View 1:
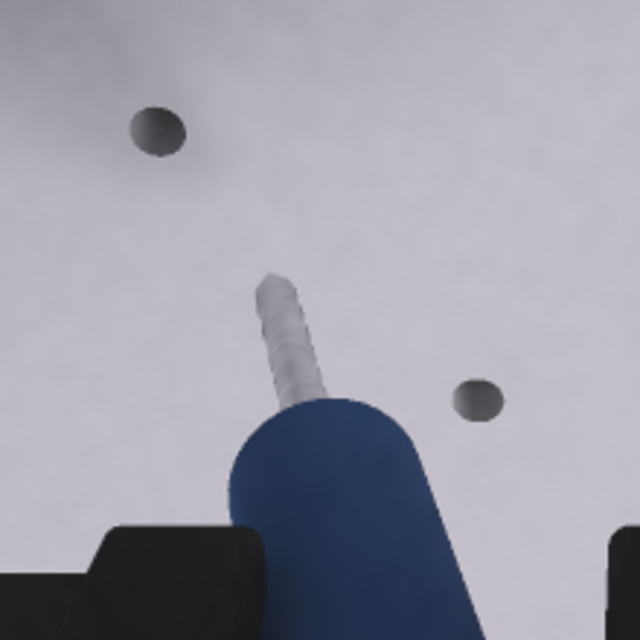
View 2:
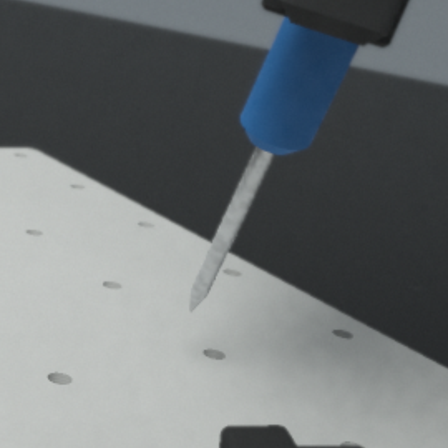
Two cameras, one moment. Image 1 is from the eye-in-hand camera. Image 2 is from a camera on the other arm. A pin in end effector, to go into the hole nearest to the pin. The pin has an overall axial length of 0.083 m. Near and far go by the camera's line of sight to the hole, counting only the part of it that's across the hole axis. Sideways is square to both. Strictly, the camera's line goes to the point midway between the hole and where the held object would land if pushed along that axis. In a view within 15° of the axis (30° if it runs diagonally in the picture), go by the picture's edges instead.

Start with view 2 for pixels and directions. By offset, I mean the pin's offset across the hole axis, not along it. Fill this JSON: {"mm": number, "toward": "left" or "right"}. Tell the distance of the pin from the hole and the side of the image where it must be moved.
{"mm": 4.8, "toward": "right"}
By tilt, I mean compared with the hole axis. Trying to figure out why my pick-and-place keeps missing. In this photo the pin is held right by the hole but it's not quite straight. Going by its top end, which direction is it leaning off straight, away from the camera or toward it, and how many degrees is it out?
Toward the camera, 14°
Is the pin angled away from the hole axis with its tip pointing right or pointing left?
Left
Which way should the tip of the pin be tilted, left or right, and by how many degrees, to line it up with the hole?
Right, 12 degrees
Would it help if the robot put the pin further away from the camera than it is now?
Yes
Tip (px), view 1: [270, 275]
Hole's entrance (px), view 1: [157, 131]
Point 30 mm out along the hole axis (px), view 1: [46, 401]
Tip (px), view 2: [190, 311]
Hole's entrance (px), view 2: [214, 354]
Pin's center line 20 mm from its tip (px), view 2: [241, 201]
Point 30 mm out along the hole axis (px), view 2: [253, 170]
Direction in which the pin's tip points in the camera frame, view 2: [-0.23, 0.77, 0.60]
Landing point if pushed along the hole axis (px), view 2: [178, 369]
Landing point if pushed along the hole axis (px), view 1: [292, 198]
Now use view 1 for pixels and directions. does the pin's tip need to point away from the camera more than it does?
no
